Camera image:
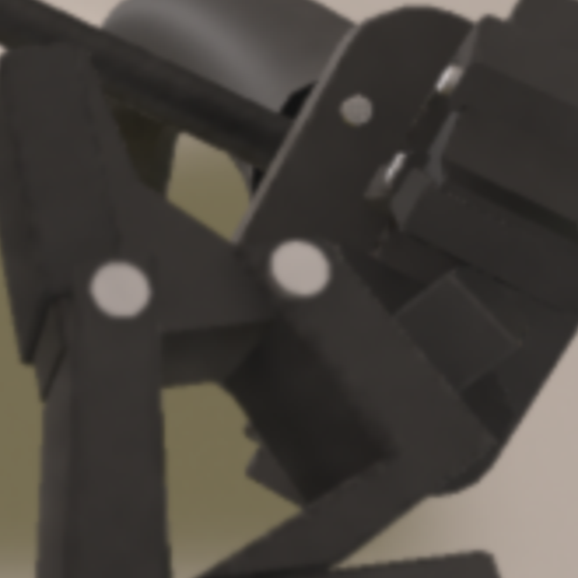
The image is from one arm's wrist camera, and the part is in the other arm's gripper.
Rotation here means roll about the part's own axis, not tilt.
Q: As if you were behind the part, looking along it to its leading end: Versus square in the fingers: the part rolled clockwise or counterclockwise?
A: Counterclockwise
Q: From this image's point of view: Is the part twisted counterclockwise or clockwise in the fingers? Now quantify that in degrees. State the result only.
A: 20° clockwise
